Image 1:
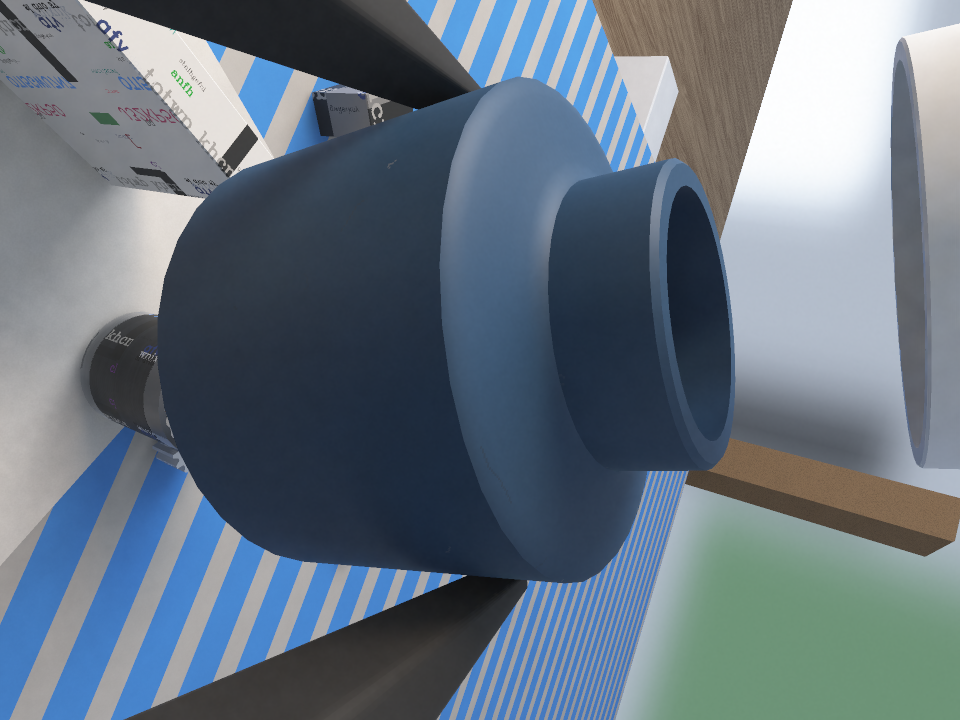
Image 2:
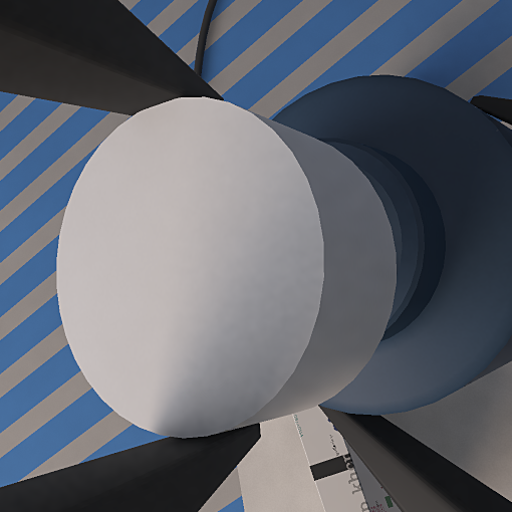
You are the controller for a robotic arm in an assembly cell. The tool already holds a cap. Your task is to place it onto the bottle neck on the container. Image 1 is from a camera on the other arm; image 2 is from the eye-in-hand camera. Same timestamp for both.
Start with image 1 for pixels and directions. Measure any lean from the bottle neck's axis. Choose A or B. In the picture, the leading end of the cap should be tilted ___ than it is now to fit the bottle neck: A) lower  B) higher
A
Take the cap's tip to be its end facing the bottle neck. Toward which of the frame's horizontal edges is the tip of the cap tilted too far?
Toward the top edge
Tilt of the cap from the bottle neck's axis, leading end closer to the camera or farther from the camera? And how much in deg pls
2 deg closer
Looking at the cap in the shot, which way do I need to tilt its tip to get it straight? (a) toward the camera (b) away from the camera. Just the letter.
b
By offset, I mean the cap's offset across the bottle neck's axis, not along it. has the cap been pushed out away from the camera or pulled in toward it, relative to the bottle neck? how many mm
pulled in toward the camera, 4 mm
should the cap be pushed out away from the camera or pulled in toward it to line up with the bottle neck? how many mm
pushed out away from the camera, 4 mm
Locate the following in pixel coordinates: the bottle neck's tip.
(703, 313)
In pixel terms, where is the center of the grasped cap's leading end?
(905, 259)
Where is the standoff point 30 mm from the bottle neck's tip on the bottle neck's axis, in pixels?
(952, 283)
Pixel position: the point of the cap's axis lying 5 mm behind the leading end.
(954, 254)
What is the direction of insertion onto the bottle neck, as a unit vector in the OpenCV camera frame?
[-0.85, 0.09, 0.51]
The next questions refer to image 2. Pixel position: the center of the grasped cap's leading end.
(260, 274)
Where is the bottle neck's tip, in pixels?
(315, 247)
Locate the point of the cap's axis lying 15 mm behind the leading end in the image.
(210, 270)
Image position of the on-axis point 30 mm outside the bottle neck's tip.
(236, 245)
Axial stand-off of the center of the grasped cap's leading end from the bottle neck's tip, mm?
25 mm
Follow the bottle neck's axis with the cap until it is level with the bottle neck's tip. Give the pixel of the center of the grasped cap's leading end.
(323, 271)
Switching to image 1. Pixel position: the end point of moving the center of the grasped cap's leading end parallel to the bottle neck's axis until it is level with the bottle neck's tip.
(694, 288)
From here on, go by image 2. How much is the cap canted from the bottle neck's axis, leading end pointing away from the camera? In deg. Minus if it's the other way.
-1
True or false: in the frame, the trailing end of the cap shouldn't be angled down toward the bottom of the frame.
False
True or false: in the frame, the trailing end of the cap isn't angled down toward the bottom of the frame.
True
